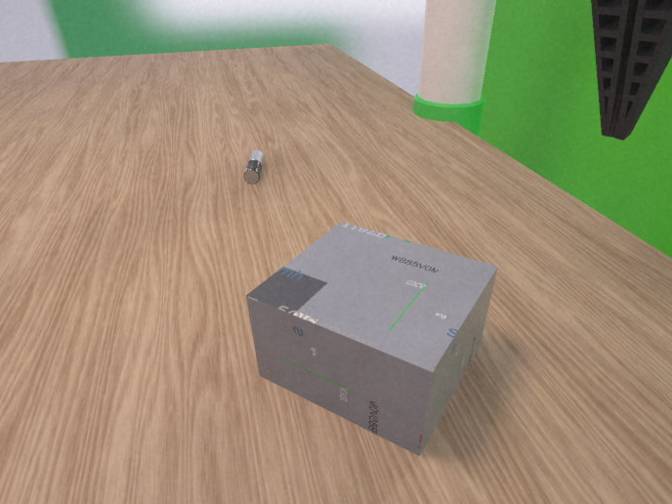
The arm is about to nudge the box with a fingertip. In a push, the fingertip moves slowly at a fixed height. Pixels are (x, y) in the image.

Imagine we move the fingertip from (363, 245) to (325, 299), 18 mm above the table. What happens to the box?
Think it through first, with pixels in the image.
In the image, it goes mostly down.
The center of mass is at (374, 322). Projected to the push's height, it's at (374, 333).
The push's line passes left of the center of mass.
Pushing down, left of the center of mass, turns it counterclockwise.
Answer: It slides, and turns counterclockwise by about 35° (seen from above).
